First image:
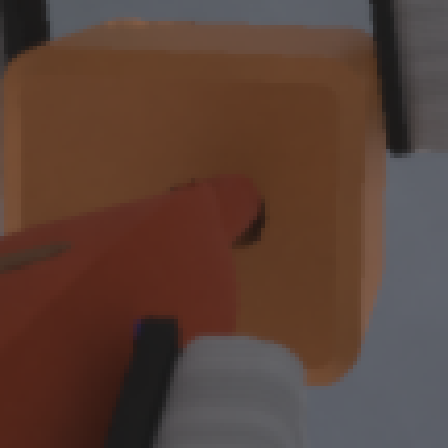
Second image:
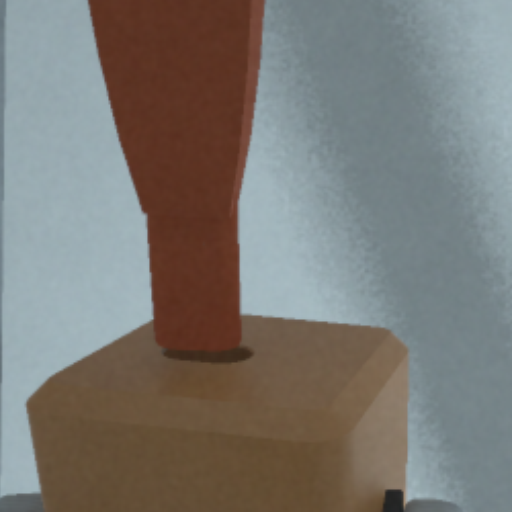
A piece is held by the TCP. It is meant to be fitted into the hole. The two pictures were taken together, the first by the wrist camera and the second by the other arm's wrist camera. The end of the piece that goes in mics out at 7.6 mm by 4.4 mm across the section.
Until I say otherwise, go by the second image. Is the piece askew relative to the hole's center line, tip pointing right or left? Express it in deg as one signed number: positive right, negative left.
-1.9
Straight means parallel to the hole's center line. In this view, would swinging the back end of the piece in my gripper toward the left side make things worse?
No
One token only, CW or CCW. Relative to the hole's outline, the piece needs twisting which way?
CW
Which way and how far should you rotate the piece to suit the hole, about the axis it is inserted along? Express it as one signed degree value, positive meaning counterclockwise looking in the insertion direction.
-16.3°
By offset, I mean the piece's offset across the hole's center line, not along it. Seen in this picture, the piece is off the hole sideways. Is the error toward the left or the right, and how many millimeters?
Toward the left, 0.8 mm
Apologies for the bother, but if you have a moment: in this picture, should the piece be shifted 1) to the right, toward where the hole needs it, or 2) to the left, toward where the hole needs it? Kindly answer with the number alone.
1
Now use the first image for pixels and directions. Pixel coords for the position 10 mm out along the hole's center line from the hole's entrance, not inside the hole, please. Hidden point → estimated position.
[189, 244]
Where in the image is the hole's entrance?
[212, 216]
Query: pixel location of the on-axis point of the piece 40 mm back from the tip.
[57, 345]
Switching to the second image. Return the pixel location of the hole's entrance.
[208, 351]
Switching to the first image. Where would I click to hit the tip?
[213, 205]
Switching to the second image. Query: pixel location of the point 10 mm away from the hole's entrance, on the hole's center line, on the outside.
[200, 246]
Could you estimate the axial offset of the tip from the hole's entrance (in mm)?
1.3 mm
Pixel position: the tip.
[198, 342]
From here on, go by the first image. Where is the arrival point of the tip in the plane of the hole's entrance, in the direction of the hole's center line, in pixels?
[216, 202]
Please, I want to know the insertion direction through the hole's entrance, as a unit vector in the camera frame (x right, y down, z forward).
[-0.05, -0.16, 0.99]
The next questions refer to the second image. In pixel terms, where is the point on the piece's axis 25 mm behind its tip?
[184, 48]
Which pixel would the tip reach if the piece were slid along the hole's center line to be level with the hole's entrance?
[200, 355]
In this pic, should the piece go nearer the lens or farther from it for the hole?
Farther
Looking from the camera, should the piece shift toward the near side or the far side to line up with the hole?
Far side
